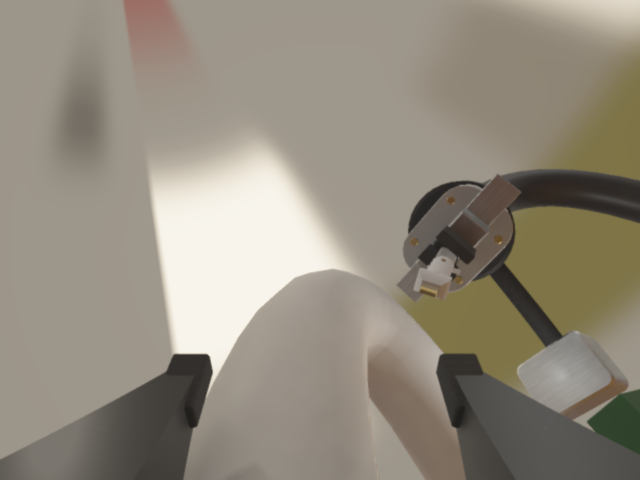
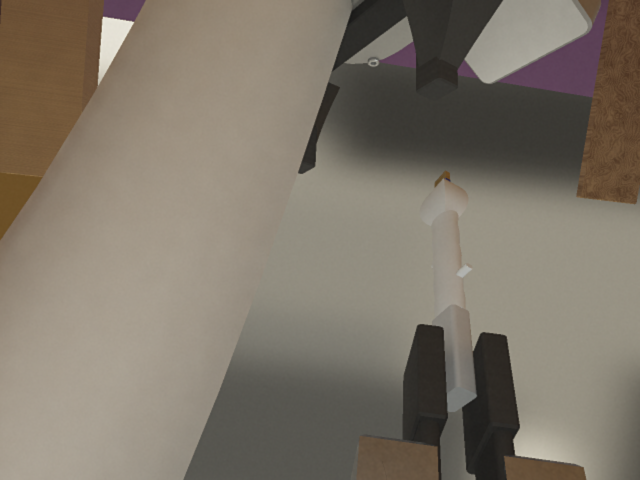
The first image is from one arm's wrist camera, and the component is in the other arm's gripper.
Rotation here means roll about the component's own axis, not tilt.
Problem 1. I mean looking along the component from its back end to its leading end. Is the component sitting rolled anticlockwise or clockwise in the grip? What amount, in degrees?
25 degrees clockwise
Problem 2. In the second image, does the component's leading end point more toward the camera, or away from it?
Away
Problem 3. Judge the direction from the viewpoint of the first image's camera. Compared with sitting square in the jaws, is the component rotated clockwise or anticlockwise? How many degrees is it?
25 degrees anticlockwise
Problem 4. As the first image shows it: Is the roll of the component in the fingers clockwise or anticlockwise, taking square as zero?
Anticlockwise
